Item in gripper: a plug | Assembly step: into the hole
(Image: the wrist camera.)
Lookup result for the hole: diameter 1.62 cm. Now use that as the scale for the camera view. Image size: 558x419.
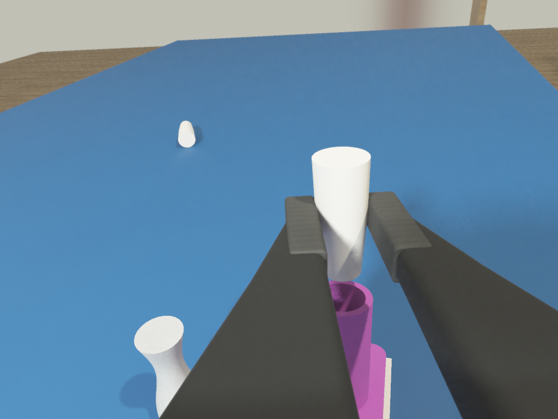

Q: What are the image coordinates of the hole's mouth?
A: (341,296)
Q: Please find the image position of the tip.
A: (341,269)
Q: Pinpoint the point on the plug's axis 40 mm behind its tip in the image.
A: (340,157)
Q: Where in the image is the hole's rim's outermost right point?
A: (365,297)
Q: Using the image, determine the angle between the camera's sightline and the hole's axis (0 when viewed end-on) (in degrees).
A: 55°
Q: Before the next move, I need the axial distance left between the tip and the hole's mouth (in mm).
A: 9 mm
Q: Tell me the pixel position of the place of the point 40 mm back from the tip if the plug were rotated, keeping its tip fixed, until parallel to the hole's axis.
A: (343,154)
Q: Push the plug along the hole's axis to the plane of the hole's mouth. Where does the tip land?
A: (341,293)
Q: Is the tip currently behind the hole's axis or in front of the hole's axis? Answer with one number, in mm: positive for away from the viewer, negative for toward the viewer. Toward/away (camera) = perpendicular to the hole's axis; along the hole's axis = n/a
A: 2
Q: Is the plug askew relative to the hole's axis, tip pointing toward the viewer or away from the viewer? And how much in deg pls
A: away, 5°
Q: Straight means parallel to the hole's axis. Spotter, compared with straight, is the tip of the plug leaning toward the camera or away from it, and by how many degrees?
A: Away from the camera, 5°
